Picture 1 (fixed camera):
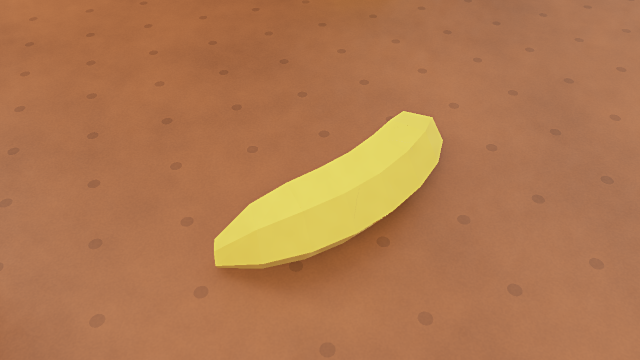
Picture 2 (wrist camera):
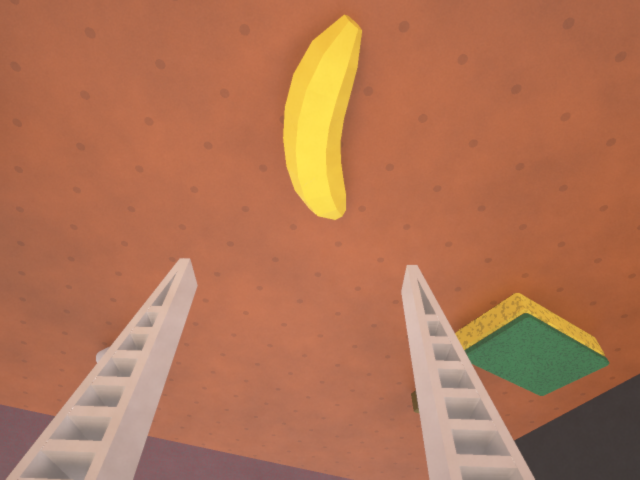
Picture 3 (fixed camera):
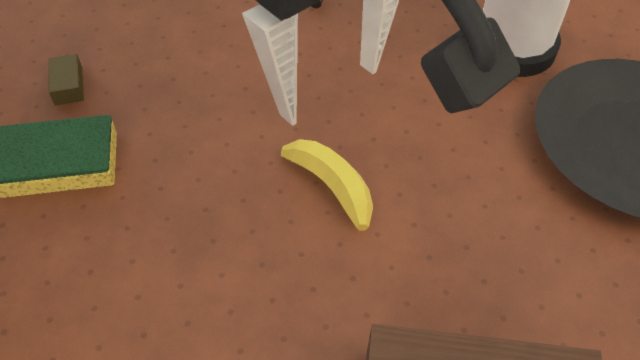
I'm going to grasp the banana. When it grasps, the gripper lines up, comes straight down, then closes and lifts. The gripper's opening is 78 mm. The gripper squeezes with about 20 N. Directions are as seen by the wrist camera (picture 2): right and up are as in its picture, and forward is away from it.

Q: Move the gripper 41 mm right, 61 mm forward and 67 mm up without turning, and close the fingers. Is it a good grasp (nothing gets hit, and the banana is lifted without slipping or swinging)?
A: No

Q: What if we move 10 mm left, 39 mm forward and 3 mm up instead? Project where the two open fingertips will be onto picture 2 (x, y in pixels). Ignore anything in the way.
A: [198, 259] and [365, 264]

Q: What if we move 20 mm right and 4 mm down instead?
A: [246, 283] and [456, 289]

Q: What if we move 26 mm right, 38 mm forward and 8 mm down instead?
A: [274, 283] and [442, 288]

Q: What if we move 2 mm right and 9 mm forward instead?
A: [205, 270] and [404, 276]

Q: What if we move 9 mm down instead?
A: [193, 297] and [404, 303]

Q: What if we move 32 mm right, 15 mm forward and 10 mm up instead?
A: [283, 245] and [474, 250]

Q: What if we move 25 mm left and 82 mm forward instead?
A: [195, 260] and [330, 264]
